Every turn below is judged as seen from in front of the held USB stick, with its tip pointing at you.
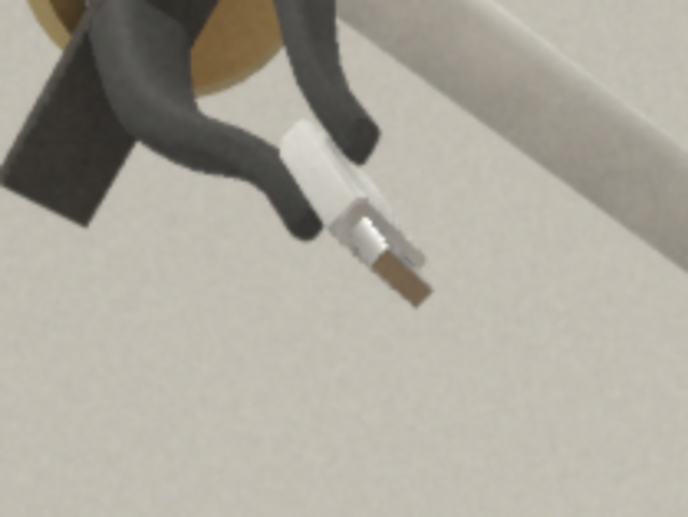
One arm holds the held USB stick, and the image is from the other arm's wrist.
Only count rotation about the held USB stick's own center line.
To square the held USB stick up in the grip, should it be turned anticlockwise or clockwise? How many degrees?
anticlockwise, 11.6 degrees
